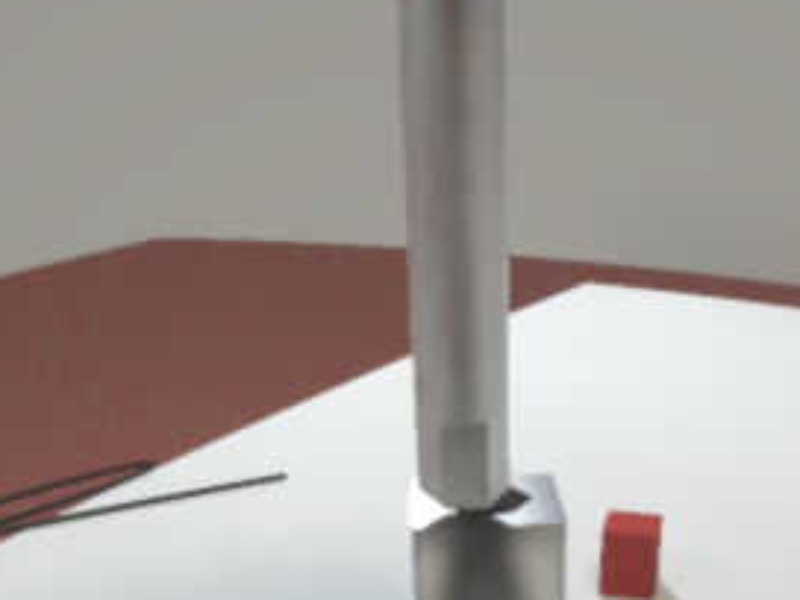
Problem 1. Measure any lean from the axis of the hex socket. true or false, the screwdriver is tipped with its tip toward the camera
false
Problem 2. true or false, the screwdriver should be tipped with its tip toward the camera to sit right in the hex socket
true
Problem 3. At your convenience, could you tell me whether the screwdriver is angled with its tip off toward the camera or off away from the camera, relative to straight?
Away
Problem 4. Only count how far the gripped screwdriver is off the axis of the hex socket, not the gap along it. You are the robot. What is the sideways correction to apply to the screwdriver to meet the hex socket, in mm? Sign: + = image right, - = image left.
+2.3 mm
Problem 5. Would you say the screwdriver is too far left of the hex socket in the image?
Yes
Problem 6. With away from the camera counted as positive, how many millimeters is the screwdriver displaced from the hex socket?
-3.3 mm
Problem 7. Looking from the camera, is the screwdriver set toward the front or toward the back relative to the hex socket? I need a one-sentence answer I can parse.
It is set toward the front.
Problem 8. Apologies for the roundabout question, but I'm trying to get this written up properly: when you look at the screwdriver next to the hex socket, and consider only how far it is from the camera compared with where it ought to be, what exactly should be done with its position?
Move it farther from the camera
